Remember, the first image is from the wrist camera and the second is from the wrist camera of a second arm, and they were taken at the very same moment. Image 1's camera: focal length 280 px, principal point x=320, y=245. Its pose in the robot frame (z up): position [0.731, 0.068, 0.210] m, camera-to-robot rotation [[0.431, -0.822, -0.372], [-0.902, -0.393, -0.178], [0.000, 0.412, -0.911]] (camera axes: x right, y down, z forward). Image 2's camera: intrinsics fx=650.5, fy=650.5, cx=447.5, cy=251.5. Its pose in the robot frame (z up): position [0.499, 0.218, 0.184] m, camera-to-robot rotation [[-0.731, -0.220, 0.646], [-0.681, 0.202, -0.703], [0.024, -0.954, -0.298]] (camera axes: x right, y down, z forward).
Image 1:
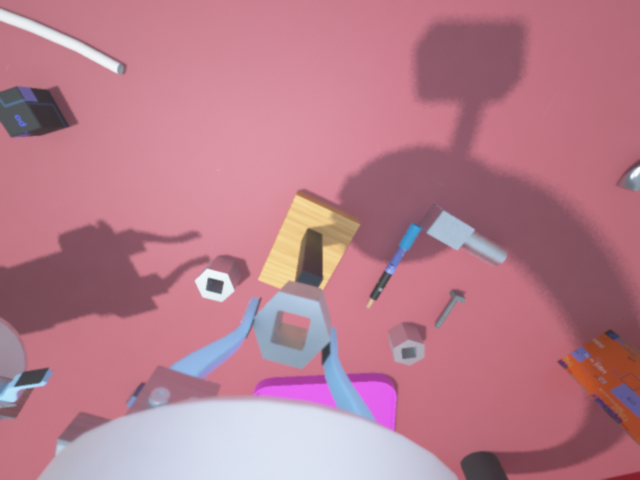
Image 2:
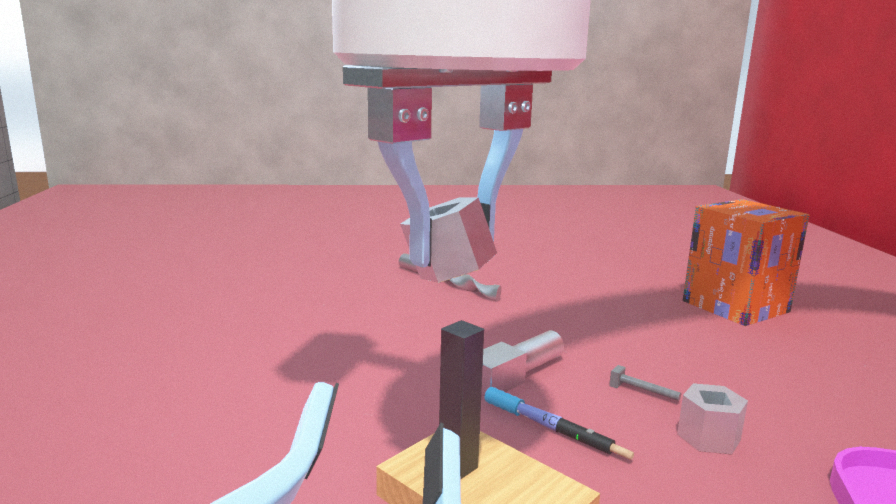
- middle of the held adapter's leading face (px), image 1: x=298, y=312
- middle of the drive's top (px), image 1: x=308, y=283
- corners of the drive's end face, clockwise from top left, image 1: x=302, y=269, x=323, y=278, x=314, y=296, x=293, y=288
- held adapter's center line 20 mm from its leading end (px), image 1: x=291, y=328
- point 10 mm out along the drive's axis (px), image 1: x=307, y=293
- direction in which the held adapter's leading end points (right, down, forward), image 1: [0.06, -0.07, 1.00]
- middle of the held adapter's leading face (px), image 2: x=458, y=266
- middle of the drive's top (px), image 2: x=462, y=328
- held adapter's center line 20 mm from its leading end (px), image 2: x=441, y=217
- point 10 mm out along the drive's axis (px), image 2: x=463, y=305
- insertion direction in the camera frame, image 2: [-0.02, 0.95, 0.30]
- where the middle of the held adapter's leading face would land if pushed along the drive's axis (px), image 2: x=456, y=331
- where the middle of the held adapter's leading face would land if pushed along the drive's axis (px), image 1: x=302, y=281
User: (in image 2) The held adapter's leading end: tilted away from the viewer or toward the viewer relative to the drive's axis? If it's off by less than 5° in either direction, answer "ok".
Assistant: ok
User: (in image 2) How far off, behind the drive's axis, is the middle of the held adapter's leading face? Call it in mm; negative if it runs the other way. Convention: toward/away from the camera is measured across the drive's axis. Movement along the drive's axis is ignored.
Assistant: -2.8
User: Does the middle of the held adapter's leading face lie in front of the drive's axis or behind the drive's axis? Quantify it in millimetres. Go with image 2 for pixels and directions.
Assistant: in front, 2.8 mm
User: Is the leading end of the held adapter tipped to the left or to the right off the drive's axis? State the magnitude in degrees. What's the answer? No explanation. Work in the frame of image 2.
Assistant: right, 21°
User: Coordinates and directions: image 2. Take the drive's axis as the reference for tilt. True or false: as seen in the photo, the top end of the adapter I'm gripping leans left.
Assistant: True
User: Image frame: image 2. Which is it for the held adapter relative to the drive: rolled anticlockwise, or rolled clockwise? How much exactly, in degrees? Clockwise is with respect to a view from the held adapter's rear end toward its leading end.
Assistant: anticlockwise, 12°
